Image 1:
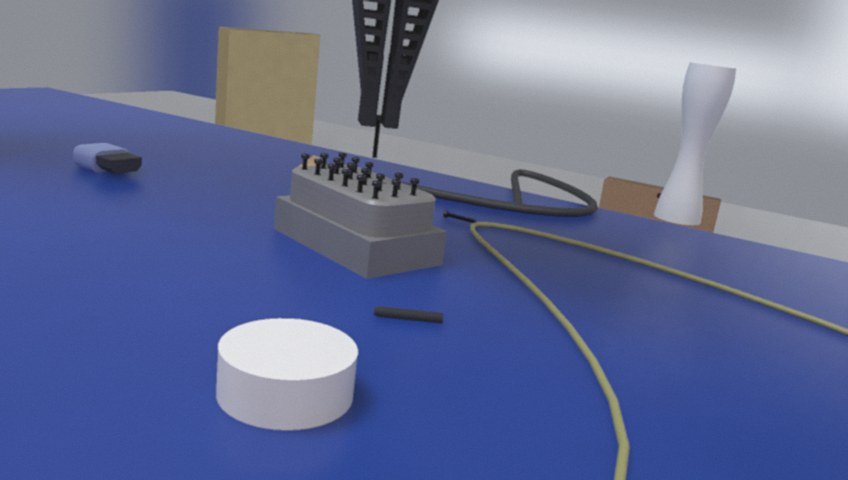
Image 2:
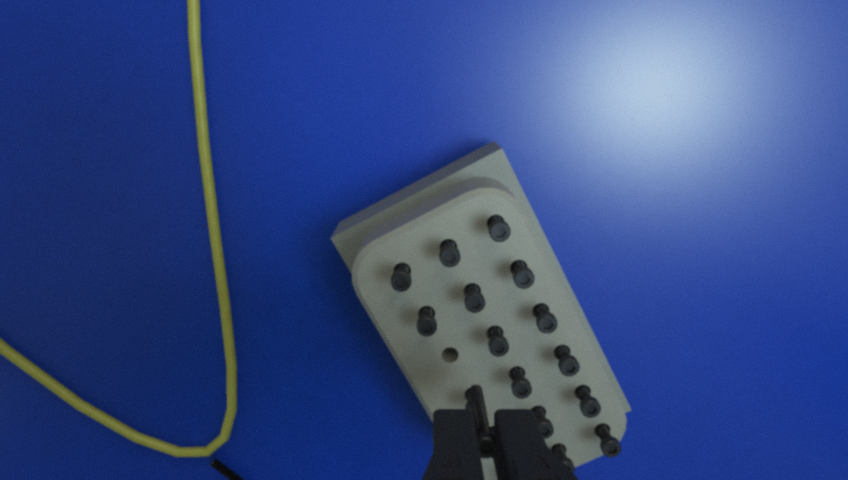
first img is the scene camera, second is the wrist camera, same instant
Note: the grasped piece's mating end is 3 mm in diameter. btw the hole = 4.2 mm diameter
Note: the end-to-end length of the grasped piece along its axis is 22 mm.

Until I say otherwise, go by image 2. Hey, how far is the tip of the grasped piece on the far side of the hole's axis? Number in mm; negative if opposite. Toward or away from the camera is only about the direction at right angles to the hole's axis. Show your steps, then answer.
Image 2: leading end at (475, 389), hole at (450, 355)
Image 1: leading end at (374, 157), hole at (382, 183)
Let g be the gap along the axis, d the offset away from image 2's camera, and s the offset to the right in image 2
s ≈ 4.9 mm
In image 2 it looks 8.2 mm out along the axis: 0.44 g + 0.9 d - 0.03 s = 8.2
In image 1 it looks 12.7 mm out along the axis: 0.98 g + 0.2 d - 0.08 s = 12.7
Solving: g = 12.7 mm, d = 3.0 mm
Answer: 3.0
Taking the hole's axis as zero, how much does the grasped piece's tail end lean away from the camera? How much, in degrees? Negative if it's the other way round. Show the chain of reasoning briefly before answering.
Leading end at (475, 389)
20 mm back along its center line: (484, 442)
If it were straight, that would be at (484, 442)
The difference has a component of 0.0 px further from the camera
At about 4.55 px/mm, that's 0.0 / 4.55 = 0.0 mm
Its tail end leans asin(0.0 / 20) = 0° that way
Answer: 0
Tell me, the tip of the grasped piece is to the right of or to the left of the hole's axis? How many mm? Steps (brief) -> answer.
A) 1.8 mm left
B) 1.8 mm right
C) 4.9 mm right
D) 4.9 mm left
Leading end at (475, 389), hole at (450, 355)
Gap along the axis ≈ 12.8 mm
Pushed straight in, it lands at (471, 363)
Its miss has a component of 19.9 px to the right
Scale that way ≈ 4.09 px/mm
Offset = 19.9 / 4.09 = 4.9 mm
Answer: C
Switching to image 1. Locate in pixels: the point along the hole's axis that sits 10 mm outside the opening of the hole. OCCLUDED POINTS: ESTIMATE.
(384, 164)
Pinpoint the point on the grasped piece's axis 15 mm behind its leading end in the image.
(377, 128)
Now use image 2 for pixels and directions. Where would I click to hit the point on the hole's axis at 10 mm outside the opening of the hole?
(451, 374)
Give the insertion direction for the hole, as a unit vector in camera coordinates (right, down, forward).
[0.00, -0.26, 0.97]
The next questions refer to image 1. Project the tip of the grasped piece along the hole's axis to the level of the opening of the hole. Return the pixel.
(372, 181)
